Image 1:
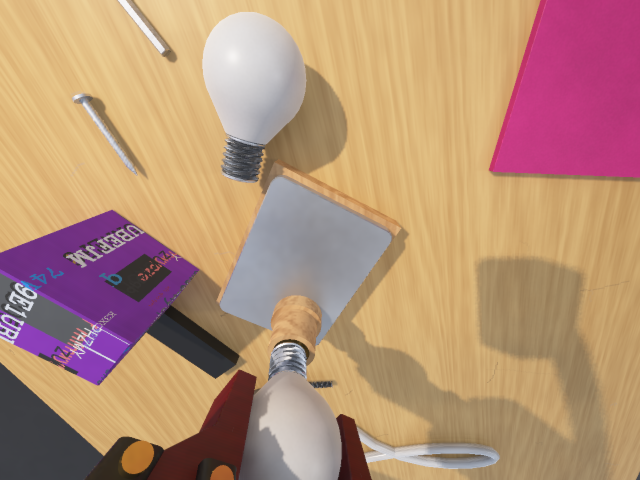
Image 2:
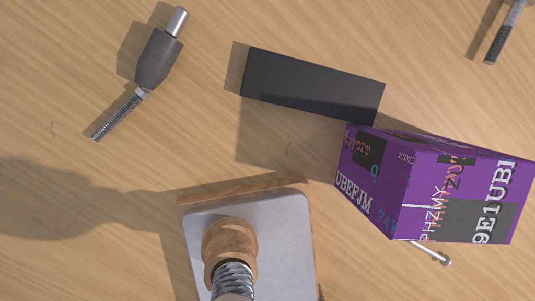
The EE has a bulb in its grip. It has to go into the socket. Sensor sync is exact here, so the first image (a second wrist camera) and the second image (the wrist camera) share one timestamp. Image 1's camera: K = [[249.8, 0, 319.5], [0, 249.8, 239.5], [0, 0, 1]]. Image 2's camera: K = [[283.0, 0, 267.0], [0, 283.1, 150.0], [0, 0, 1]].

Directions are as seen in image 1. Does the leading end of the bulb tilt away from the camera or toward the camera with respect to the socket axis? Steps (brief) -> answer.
Leading end at [288, 354]
30 mm back along its center line: [285, 437]
If it were straight, that would be at [272, 442]
The difference has a component of 4.7 px toward the camera
At about 1.99 px/mm, that's 4.7 / 1.99 = 2.4 mm
Its tail end leans asin(2.4 / 30) = 5° that way, so its leading end points away from the camera
Answer: away
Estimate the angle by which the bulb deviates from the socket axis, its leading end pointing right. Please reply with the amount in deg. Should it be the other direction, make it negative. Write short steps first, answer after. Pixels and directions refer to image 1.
Leading end at [288, 354]
30 mm back along its center line: [285, 437]
If it were straight, that would be at [272, 442]
The difference has a component of 11.7 px right
At about 3.51 px/mm, that's 11.7 / 3.51 = 3.3 mm
Its tail end leans asin(3.3 / 30) = 6° that way, so its leading end points left
Answer: -6
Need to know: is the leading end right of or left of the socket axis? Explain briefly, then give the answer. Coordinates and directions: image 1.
Leading end at [288, 354], socket at [291, 352]
Gap along the axis ≈ 1.0 mm
Pushed straight in, it lands at [288, 352]
Its miss has a component of 2.3 px left
Scale that way ≈ 2.51 px/mm
Offset = 2.3 / 2.51 = 0.9 mm
Answer: left
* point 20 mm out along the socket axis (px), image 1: [282, 403]
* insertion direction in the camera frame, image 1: [0.04, -0.42, 0.91]
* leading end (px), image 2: [233, 276]
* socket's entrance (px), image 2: [231, 275]
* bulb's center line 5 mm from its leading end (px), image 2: [233, 287]
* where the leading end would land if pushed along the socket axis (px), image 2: [233, 274]
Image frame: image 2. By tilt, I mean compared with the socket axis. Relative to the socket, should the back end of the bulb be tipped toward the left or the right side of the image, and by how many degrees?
Toward the right side, 4 degrees
